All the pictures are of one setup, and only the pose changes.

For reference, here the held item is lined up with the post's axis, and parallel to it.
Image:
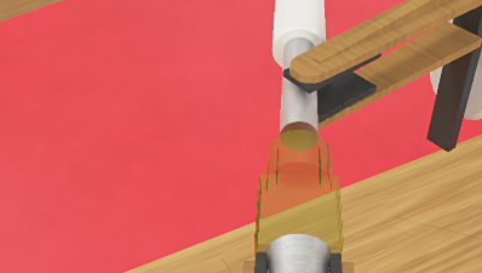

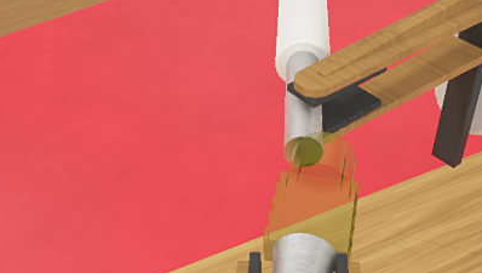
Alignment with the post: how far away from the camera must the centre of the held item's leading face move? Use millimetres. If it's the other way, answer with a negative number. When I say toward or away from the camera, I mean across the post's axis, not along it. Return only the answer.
-0.4
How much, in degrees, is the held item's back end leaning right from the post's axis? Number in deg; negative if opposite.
-9
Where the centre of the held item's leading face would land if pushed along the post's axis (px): (324, 152)
